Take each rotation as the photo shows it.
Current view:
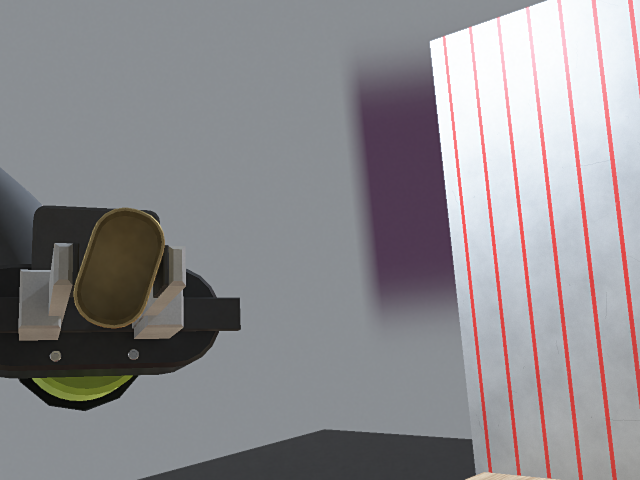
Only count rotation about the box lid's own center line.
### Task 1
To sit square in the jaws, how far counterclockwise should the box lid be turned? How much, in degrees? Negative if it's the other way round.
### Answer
+16
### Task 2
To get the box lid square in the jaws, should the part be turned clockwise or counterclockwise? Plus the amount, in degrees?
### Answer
counterclockwise, 16°
